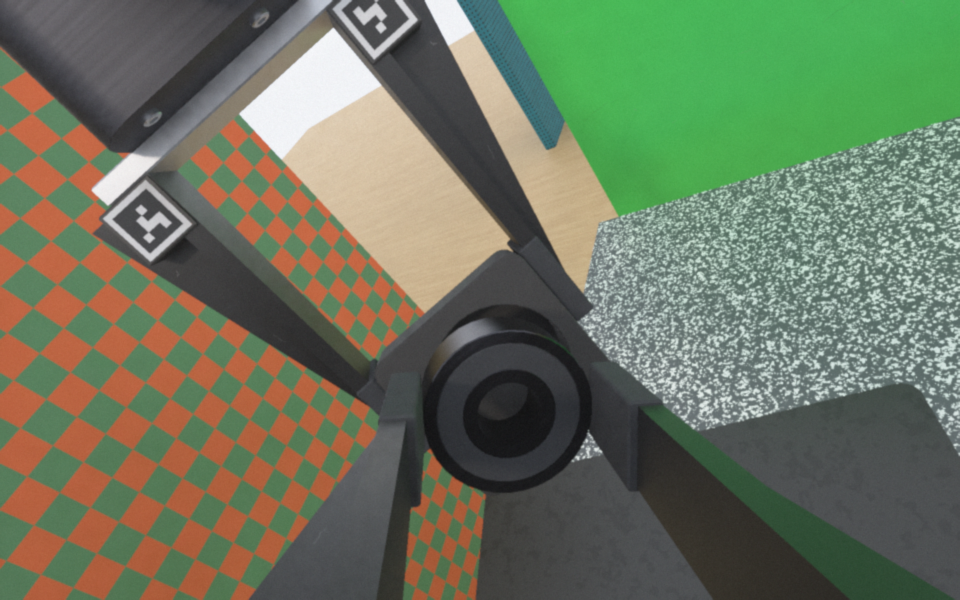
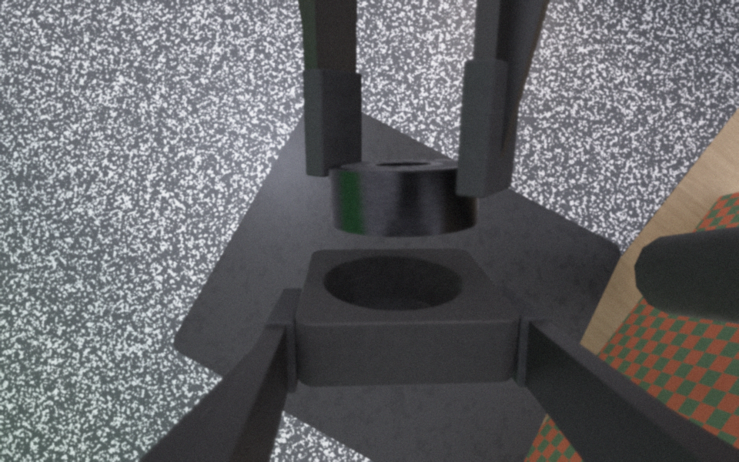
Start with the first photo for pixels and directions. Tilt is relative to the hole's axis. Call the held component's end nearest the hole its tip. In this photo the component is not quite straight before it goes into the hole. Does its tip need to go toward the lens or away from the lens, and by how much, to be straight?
Away from the lens, 2°
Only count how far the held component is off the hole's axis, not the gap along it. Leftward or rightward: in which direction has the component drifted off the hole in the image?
Leftward
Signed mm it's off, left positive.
3 mm
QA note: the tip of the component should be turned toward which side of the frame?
Right
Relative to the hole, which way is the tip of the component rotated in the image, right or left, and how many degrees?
Left, 3 degrees
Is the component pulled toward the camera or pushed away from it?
pulled
